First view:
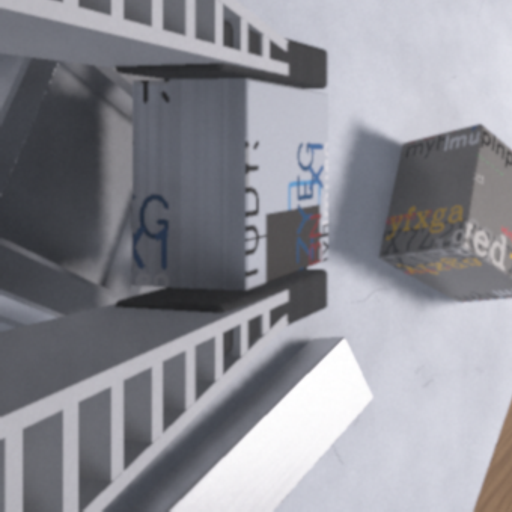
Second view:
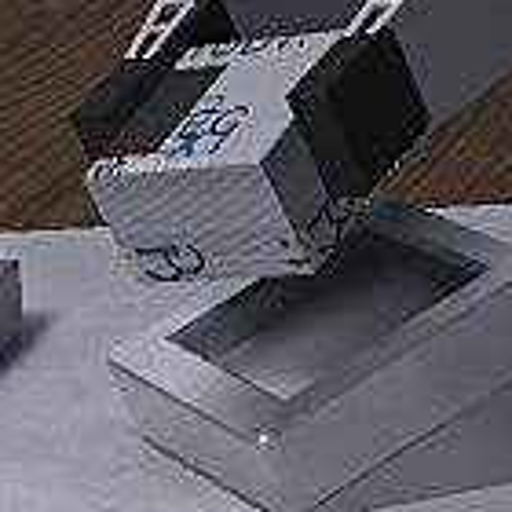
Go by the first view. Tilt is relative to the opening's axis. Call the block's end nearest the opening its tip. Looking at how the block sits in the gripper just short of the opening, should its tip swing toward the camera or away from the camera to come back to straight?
Its tip should swing 4° away from the camera.

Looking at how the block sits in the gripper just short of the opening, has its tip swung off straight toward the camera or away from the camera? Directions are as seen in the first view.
Its tip has swung 4° toward the camera.

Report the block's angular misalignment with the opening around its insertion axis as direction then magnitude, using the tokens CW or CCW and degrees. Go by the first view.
CCW 28

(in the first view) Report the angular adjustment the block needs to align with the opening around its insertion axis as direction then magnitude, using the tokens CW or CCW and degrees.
CW 28

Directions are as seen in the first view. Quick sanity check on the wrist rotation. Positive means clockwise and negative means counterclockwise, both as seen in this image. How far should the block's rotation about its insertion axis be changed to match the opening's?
28°

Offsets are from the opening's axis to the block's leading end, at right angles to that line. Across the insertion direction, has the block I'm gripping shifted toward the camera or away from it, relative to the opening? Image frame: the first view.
It has shifted away from the camera.

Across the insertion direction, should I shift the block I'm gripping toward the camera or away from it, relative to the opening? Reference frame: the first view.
I should shift it toward the camera.

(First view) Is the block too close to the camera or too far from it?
Too far
